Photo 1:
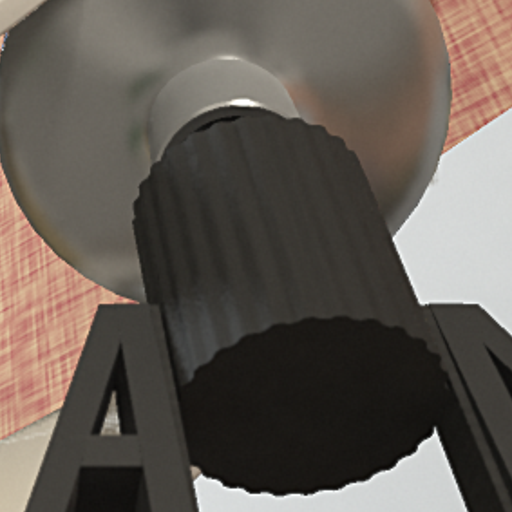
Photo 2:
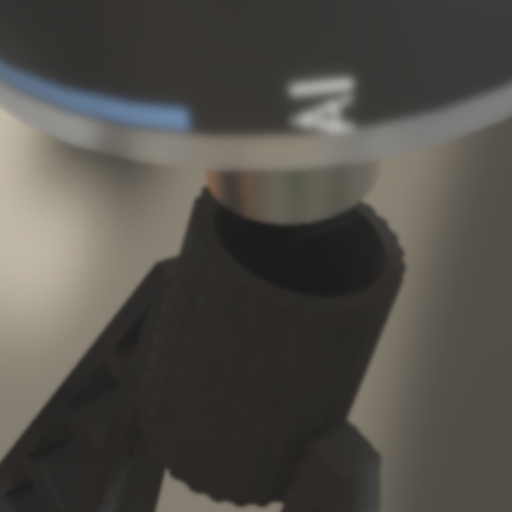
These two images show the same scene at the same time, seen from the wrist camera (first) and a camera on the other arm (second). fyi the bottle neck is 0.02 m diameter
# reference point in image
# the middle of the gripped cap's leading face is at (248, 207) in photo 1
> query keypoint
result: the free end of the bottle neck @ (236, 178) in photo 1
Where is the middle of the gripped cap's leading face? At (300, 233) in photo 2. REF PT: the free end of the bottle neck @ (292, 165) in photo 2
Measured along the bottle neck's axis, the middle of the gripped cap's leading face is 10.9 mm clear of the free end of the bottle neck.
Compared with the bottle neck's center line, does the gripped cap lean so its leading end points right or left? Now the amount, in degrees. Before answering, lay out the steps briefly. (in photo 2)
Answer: Leading end at (300, 233)
30 mm back along its center line: (238, 414)
If it were straight, that would be at (309, 399)
The difference has a component of 71.0 px left
At about 7.5 px/mm, that's 71.0 / 7.5 = 9.5 mm
Its rear end leans asin(9.5 / 30) = 18° that way, so its leading end points right
=> 18° right
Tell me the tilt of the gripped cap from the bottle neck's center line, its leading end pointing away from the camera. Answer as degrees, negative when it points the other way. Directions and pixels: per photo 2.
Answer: 6
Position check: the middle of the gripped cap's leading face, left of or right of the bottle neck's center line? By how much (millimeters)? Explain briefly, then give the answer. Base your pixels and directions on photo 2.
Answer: Leading end at (300, 233), bottle neck at (292, 165)
Gap along the axis ≈ 10.9 mm
Pushed straight on, it lands at (296, 161)
Its miss has a component of 3.9 px right
Scale that way ≈ 8.81 px/mm
Offset = 3.9 / 8.81 = 0.4 mm
=> 0.4 mm right
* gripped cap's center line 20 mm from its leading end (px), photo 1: (285, 334)
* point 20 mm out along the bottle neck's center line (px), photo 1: (255, 245)
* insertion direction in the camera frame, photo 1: [0.12, -0.36, 0.92]
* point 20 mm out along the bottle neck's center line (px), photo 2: (300, 291)
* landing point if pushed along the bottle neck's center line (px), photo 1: (238, 173)
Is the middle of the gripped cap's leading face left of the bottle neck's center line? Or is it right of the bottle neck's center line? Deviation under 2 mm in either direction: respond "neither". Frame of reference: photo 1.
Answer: neither
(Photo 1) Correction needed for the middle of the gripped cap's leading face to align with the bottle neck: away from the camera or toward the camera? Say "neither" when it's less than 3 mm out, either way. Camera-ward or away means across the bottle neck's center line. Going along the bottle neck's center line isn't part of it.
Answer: neither
